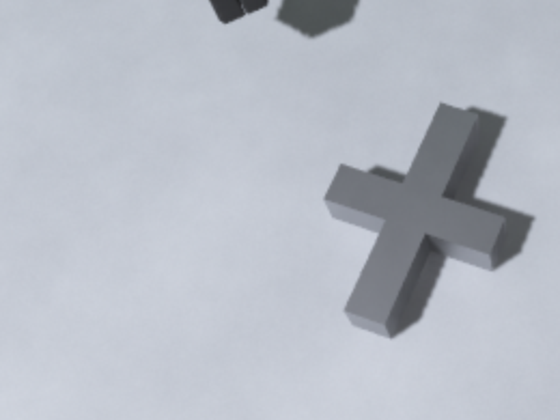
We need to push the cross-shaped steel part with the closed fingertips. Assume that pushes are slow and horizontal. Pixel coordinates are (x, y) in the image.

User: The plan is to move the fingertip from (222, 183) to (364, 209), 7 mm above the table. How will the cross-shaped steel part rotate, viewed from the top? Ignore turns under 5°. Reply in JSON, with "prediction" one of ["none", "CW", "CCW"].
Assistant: {"prediction": "none"}
